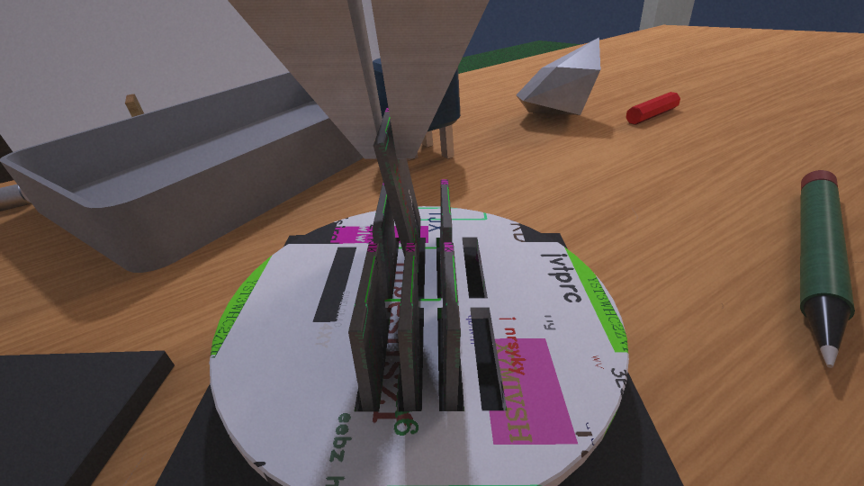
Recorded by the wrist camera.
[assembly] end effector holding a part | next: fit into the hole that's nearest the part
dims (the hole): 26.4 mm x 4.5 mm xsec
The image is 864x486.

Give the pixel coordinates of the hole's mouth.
[416, 265]

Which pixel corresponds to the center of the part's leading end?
[415, 245]

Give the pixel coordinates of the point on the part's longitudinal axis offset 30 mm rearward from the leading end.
[387, 132]

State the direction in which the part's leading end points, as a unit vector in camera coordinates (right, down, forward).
[0.18, 0.81, 0.55]

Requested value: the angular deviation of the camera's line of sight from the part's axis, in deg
57°

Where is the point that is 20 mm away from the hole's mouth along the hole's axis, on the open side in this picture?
[414, 198]

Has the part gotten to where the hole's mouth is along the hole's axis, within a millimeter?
no

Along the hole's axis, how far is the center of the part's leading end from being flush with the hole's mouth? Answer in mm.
6.5 mm

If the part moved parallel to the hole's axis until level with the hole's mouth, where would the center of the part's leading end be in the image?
[416, 265]

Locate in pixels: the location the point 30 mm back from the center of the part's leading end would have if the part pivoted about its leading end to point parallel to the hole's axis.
[411, 130]

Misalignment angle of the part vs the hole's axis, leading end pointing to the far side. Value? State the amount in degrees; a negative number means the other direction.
-1

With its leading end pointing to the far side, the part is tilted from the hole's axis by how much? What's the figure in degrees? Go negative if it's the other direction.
-1

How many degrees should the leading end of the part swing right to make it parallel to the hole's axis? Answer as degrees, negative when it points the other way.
-10

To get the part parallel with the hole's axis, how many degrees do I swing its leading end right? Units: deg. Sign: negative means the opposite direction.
-10

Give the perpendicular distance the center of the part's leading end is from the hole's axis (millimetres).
0.2 mm

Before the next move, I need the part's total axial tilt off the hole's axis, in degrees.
10°
